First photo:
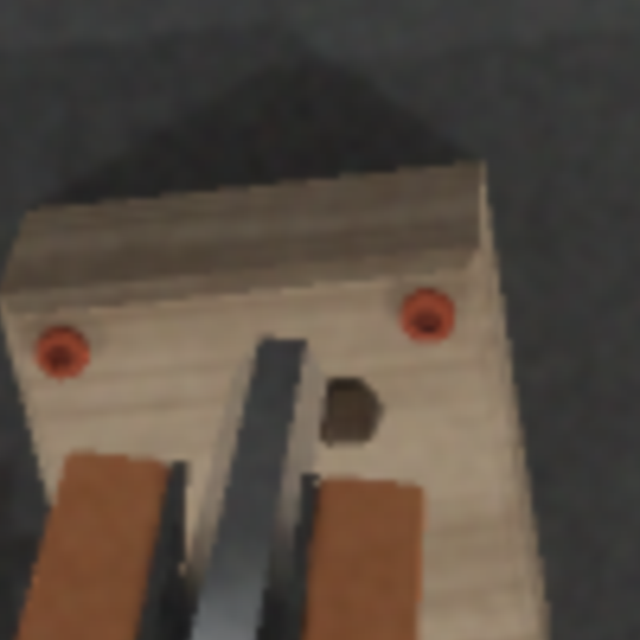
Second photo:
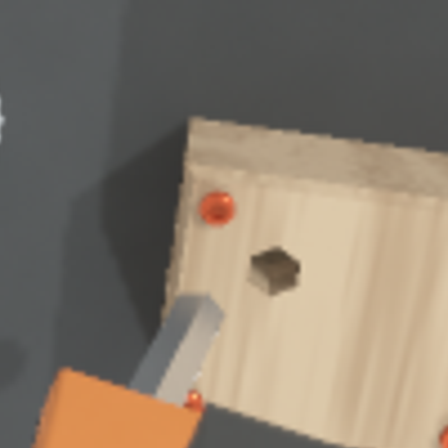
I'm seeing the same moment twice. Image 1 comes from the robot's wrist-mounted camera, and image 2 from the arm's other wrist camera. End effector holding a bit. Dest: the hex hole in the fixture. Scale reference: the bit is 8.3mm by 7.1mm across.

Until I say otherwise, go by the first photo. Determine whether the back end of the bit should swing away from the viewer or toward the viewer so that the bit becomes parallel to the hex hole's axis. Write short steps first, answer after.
If it were straight, the bit would be seen about 32° from end-on
It's seen about 21° from end-on
Its back end leans 32 - 21 = 11° toward the viewer, so its tip points away from the viewer
=> away
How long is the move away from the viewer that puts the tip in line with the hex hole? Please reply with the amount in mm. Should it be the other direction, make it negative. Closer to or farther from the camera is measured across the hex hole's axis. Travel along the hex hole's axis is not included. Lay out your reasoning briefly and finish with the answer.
The first photo: tip at (280, 374), hex hole at (341, 412)
The second photo: tip at (198, 314), hex hole at (273, 272)
Let g be the gap along the axis, d the offset away from the first photo's camera, and s the offset to the right in the first photo
s ≈ -5.9 mm
In the first photo it looks -2.7 mm out along the axis: 0.54 g + 0.84 d + 0.02 s = -2.7
In the second photo it looks -10.8 mm across the axis (right is positive): 0.91 d + 0.41 s = -10.8
Solving: g = 9.5 mm, d = -9.2 mm
=> +9.2
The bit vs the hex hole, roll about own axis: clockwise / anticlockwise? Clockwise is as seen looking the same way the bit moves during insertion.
clockwise
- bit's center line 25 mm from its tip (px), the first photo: (258, 486)
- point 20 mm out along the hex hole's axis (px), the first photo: (329, 536)
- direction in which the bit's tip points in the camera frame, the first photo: [-0.03, -0.21, 0.98]
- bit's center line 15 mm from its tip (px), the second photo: (172, 364)
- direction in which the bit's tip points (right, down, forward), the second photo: [0.17, -0.33, 0.93]
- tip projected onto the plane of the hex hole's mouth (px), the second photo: (201, 281)
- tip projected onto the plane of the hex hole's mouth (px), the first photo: (288, 319)
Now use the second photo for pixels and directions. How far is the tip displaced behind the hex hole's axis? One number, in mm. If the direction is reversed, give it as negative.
+2.1
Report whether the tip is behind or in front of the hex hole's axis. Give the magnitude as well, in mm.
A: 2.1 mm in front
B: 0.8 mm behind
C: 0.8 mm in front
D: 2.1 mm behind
D
